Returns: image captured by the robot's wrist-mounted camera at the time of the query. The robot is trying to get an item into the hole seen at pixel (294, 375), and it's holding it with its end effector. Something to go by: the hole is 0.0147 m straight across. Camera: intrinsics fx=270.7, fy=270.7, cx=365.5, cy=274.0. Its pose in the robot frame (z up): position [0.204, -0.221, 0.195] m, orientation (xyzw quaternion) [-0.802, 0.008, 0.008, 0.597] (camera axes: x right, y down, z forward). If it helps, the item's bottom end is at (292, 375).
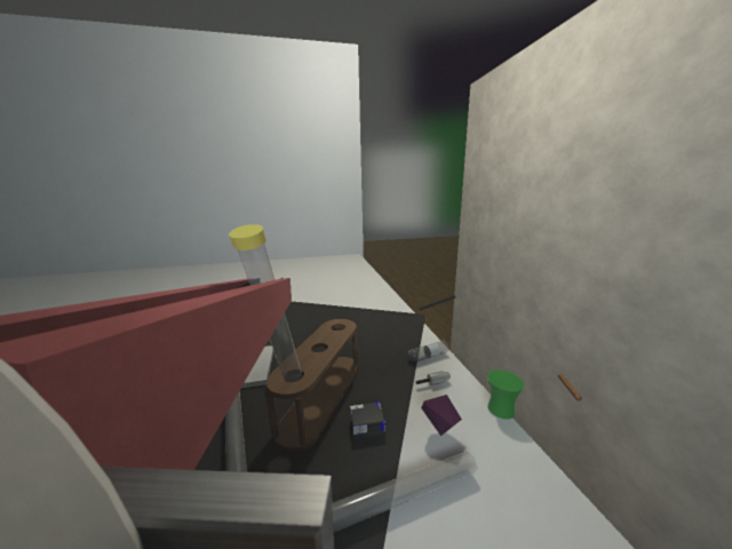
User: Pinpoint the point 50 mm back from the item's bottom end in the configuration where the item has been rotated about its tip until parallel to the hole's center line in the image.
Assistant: (284, 304)
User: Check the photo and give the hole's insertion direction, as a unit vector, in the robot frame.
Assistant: [0.00, 0.00, -1.00]
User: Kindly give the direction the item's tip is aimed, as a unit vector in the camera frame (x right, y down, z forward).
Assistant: [0.05, 0.83, 0.55]
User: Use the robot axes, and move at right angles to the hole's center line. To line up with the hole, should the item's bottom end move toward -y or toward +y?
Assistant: +y
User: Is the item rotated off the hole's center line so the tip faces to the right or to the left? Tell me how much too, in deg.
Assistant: Right, 7°
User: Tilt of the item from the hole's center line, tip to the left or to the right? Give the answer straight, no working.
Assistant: Right
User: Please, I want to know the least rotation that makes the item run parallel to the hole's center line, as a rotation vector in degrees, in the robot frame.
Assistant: [-17, 2, 0]
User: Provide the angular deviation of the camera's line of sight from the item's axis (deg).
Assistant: 39°
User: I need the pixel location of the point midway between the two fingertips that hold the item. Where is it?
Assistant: (271, 288)
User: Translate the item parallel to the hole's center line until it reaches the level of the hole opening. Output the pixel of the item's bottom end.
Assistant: (294, 391)
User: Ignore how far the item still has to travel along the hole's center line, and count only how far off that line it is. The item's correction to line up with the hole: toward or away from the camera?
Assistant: Away
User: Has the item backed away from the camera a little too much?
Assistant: No
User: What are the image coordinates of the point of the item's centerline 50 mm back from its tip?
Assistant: (274, 318)
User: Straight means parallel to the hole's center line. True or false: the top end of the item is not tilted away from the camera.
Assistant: True
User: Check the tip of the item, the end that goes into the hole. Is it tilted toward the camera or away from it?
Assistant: Away from it
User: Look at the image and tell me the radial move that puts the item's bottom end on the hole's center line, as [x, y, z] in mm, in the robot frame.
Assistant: [-4.5, 16.5, 0.0]
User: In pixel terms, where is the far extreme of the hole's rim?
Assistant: (293, 369)
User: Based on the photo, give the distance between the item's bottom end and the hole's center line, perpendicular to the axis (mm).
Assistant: 17.1 mm
